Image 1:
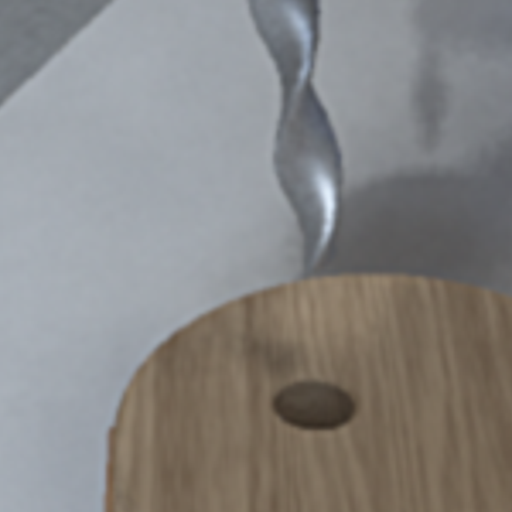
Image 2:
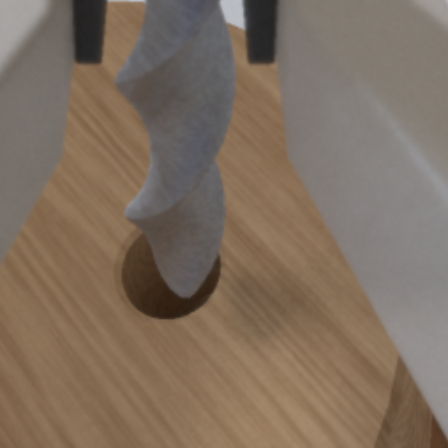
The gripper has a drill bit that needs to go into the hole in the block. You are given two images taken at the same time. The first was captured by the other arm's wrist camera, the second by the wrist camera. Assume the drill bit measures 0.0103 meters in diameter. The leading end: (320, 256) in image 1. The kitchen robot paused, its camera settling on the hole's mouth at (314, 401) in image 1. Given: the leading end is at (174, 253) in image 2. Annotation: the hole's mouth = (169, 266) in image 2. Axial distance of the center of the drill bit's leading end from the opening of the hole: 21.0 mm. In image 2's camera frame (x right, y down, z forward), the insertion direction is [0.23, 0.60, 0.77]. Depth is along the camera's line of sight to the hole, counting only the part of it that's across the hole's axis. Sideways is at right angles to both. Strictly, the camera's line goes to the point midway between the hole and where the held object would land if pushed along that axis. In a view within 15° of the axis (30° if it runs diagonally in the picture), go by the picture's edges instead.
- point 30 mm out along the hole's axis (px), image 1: (327, 241)
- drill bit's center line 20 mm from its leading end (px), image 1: (303, 137)
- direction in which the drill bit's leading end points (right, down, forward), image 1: [0.18, 0.87, 0.46]
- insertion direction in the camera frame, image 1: [0.01, 0.80, 0.60]
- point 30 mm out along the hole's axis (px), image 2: (104, 157)
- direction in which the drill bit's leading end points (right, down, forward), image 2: [0.00, 0.61, 0.79]
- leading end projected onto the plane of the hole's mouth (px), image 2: (214, 322)
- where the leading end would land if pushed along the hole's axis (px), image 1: (312, 365)

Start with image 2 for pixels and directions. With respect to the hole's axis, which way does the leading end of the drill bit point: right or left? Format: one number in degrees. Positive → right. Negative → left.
-11

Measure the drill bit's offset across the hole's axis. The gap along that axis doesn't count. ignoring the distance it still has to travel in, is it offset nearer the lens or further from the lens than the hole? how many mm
nearer the lens, 9 mm

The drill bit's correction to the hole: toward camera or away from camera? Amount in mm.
Away from camera, 9 mm.

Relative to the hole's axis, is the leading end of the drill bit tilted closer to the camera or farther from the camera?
farther

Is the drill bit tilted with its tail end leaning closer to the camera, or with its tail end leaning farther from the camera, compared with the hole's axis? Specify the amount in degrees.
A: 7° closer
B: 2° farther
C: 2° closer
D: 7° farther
A
